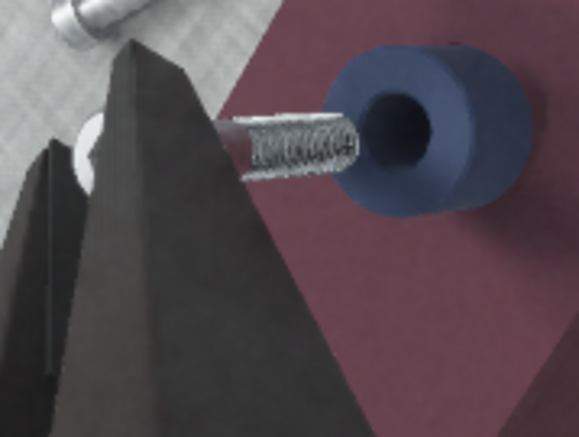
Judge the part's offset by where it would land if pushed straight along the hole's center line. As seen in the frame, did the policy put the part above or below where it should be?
Below
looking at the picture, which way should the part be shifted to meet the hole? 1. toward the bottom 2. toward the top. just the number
2
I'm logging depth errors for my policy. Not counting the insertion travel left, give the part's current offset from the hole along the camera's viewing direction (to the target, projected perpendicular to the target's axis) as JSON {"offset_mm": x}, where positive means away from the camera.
{"offset_mm": 6.0}
